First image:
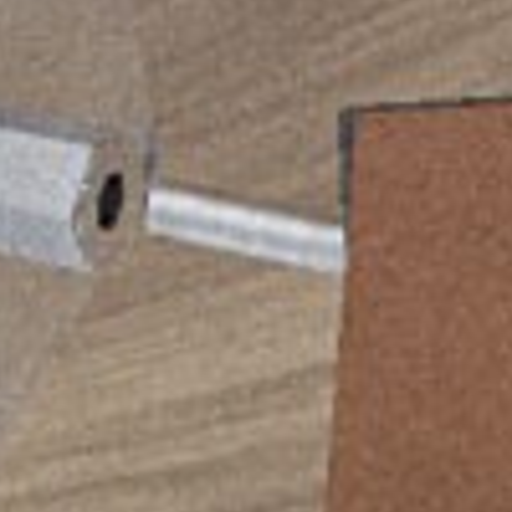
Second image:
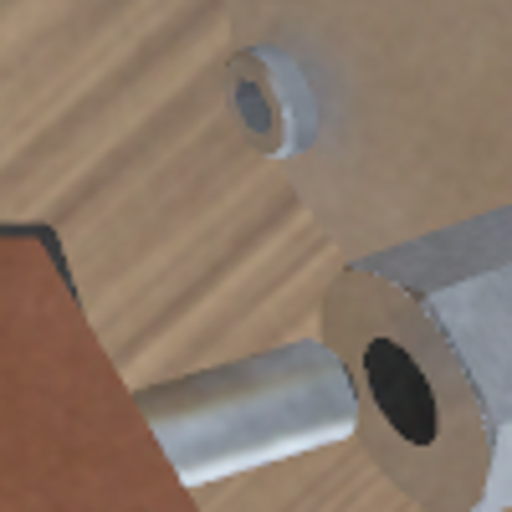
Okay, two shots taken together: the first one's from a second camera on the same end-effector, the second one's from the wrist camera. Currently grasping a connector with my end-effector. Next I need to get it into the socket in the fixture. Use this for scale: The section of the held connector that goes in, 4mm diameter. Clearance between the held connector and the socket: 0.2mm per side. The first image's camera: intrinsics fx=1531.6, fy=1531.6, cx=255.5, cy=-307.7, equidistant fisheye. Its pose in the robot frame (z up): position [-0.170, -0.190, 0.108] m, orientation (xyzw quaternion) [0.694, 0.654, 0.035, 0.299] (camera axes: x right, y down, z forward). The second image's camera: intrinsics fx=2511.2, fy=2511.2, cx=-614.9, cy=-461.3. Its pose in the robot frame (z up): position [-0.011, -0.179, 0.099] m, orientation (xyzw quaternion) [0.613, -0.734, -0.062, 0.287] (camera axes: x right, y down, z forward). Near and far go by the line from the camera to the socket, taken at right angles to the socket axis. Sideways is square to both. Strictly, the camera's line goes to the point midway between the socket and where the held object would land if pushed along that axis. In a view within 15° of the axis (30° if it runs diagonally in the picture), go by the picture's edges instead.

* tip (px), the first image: (149, 202)
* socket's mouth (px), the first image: (110, 201)
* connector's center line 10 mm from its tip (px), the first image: (285, 233)
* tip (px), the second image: (335, 384)
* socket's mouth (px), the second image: (401, 391)
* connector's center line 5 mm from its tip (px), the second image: (231, 417)
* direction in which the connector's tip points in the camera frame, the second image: [0.94, -0.16, 0.29]
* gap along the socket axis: 3 mm
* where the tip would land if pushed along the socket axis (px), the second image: (386, 365)
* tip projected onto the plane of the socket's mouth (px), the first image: (117, 195)
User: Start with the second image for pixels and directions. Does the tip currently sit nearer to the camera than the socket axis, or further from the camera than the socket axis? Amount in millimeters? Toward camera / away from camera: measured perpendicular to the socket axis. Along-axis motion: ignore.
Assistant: 0 mm
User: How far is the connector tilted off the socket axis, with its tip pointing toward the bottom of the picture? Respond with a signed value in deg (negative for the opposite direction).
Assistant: 3
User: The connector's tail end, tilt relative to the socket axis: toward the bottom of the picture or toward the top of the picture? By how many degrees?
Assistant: 3° up
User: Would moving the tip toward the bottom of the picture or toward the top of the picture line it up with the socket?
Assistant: down
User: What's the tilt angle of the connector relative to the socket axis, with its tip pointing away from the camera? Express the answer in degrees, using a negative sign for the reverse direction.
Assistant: 3
